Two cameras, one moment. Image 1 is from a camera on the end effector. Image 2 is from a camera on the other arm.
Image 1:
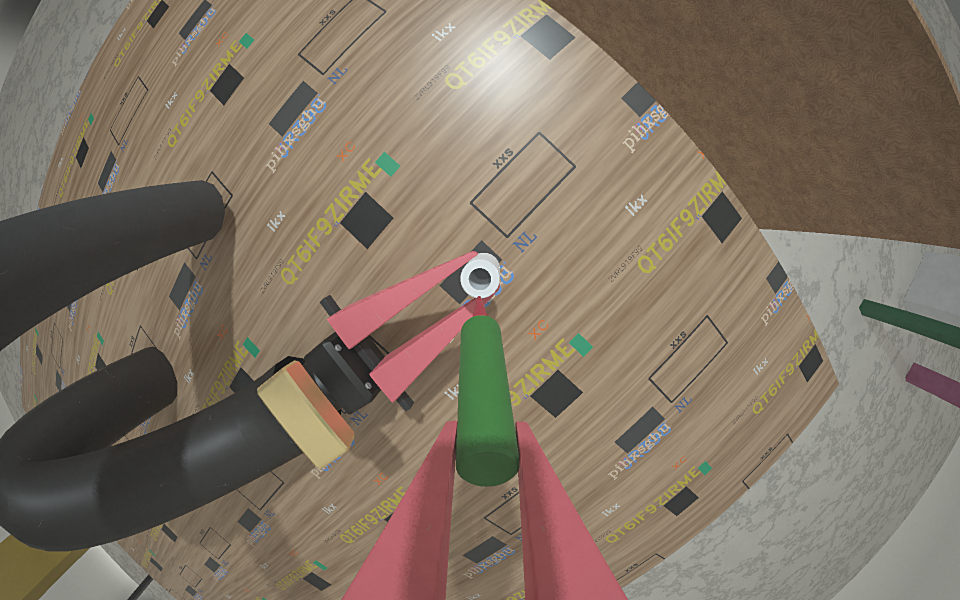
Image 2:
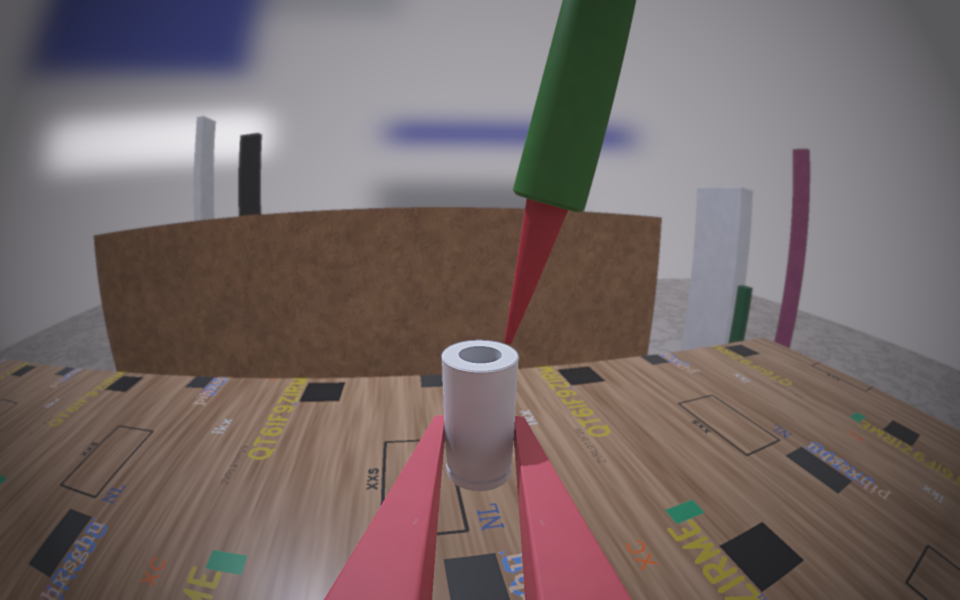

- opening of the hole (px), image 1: [479, 279]
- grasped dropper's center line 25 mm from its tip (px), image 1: [480, 318]

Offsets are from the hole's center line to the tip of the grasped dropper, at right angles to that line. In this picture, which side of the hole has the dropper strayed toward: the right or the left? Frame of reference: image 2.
It has strayed toward the right.

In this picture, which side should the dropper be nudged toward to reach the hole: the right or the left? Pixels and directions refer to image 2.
It should be nudged toward the left.

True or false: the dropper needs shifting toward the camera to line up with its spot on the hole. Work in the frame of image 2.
False

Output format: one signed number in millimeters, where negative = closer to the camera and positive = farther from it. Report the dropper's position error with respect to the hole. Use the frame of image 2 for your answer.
-5.3

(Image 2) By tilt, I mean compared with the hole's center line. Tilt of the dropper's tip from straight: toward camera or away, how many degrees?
Away, 3°

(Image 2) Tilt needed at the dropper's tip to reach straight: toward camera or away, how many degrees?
Toward, 3°

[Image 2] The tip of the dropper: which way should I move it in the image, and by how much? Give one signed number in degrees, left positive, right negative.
-13°

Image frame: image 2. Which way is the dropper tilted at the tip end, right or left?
Left
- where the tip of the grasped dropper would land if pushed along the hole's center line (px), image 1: [479, 295]
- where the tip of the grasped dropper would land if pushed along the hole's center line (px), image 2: [507, 362]
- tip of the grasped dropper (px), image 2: [507, 342]
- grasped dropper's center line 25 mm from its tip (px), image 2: [533, 253]
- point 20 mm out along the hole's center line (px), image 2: [481, 286]
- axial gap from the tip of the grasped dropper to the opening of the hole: 6.1 mm
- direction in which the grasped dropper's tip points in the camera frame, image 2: [-0.24, 0.92, 0.31]
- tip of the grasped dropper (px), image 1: [479, 297]
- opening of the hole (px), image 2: [480, 354]
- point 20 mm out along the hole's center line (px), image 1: [477, 285]

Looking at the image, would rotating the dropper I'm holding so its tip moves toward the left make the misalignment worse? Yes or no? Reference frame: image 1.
Yes

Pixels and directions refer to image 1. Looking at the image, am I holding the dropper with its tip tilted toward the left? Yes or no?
Yes
